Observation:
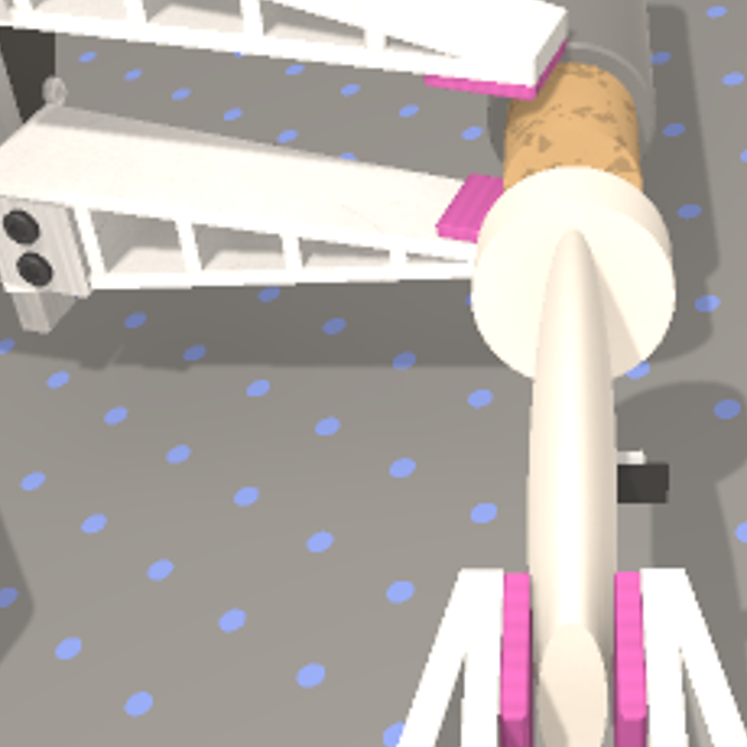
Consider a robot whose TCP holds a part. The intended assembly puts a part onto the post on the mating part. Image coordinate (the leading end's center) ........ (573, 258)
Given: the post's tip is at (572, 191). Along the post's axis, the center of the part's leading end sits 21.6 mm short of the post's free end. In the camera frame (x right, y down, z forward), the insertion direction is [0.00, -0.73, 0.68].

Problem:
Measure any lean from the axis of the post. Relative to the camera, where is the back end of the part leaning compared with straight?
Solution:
Toward the camera

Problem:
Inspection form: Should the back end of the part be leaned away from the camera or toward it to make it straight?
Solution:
The back end should be leaned 7° away from the camera.

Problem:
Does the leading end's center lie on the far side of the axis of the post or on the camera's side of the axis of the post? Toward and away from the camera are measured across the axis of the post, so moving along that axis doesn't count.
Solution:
camera's side

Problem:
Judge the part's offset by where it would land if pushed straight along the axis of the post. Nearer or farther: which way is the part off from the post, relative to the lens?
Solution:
Nearer

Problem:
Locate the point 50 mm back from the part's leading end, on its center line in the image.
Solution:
(572, 486)

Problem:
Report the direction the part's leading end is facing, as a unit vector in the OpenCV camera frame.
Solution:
[0.01, -0.64, 0.77]

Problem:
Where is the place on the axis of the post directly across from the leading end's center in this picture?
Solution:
(573, 282)

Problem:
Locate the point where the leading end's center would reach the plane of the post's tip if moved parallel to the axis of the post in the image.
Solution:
(572, 168)

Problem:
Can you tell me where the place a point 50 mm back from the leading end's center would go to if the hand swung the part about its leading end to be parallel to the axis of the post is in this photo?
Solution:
(576, 533)
